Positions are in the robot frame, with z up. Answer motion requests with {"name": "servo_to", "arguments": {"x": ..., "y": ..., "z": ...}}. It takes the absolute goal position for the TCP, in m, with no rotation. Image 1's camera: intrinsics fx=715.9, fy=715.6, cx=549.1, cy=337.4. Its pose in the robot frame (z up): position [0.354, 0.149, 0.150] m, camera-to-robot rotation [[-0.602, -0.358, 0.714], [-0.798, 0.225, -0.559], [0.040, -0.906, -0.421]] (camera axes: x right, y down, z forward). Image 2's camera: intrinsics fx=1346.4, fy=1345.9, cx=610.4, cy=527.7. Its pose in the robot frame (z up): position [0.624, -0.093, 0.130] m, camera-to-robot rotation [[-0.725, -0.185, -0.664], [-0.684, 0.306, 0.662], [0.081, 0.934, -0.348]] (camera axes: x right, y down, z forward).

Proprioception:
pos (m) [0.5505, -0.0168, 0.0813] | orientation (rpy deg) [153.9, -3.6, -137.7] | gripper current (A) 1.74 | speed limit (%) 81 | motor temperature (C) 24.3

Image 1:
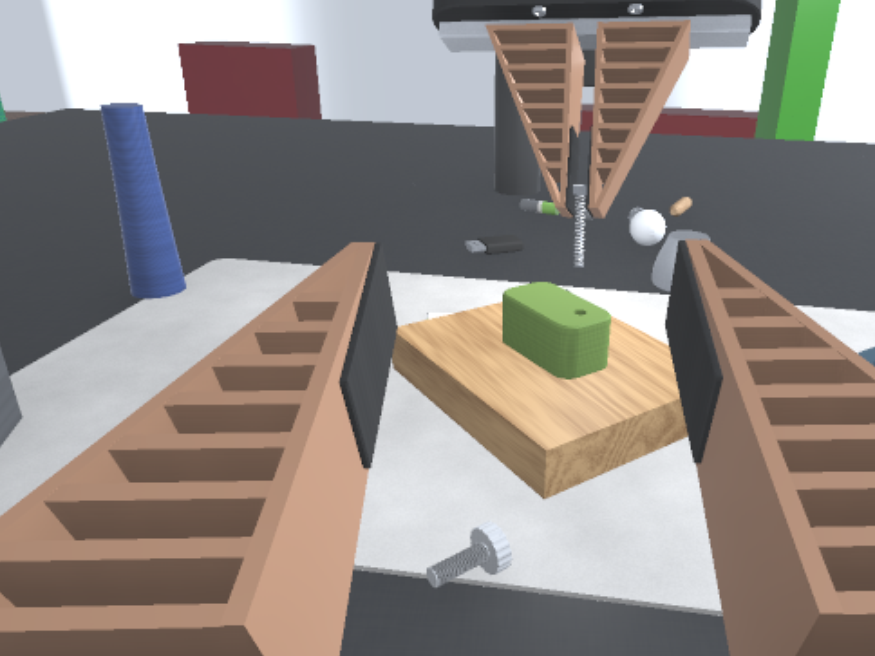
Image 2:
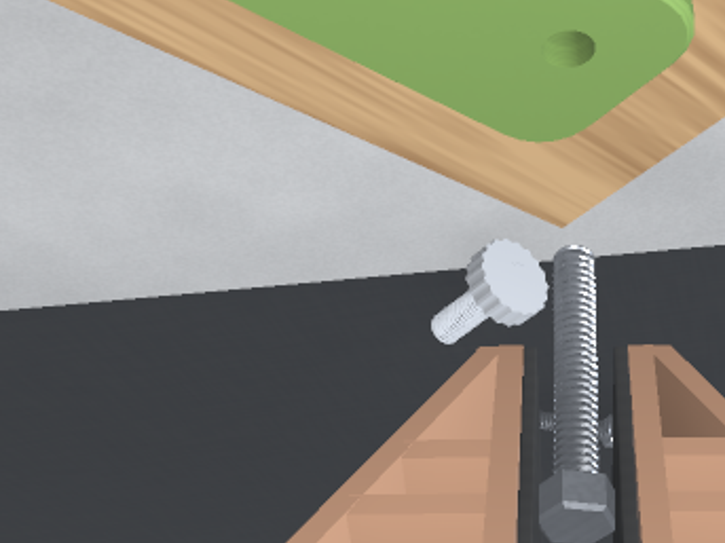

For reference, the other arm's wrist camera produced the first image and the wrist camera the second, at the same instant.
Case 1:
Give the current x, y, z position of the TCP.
[0.5505, -0.0168, 0.0813]
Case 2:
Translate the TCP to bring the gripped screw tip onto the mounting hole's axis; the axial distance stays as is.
{"name": "servo_to", "arguments": {"x": 0.5529, "y": -0.0208, "z": 0.0813}}
